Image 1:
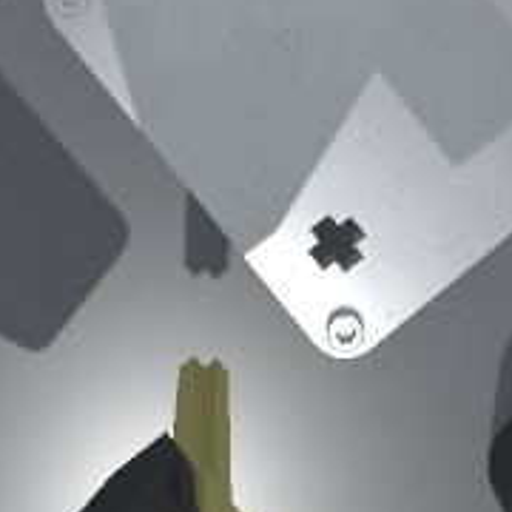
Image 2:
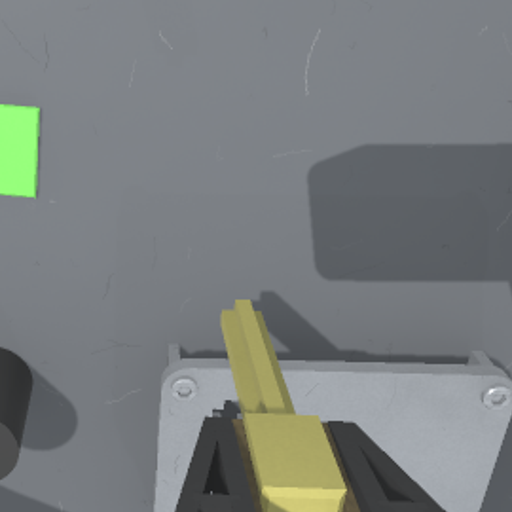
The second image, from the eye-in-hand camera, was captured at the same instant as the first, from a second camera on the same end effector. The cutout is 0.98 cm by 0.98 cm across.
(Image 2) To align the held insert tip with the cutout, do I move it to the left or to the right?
left
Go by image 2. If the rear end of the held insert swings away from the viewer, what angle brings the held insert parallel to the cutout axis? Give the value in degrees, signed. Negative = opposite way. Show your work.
If it were straight, the held insert would be seen about 29° from end-on
It's seen about 28° from end-on
Its rear end leans 29 - 28 = 1° toward the viewer, so its tip points away from the viewer
So: 1
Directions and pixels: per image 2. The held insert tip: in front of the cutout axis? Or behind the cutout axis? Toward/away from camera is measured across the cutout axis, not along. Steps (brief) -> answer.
Image 2: tip at [240, 316], cutout at [231, 416]
Image 1: tip at [202, 381], cutout at [337, 243]
Let g be the gap along the axis, d the offset away from image 2's camera, and s the offset to the right in image 2
s ≈ 7.1 mm
In image 2 it looks -21.5 mm out along the axis: 0.59 g + 0.81 d - 0.02 s = -21.5
In image 1 it looks 12.2 mm out along the axis: 0.3 g - 0.51 d - 0.81 s = 12.2
Solving: g = 6.7 mm, d = -31.3 mm
So: in front
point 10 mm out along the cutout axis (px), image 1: [344, 260]
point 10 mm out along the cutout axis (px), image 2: [236, 441]
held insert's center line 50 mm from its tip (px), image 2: [279, 453]
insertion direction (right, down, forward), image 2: [0.04, -0.50, 0.87]
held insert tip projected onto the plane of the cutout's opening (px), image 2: [237, 303]
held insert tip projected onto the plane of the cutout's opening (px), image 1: [202, 366]
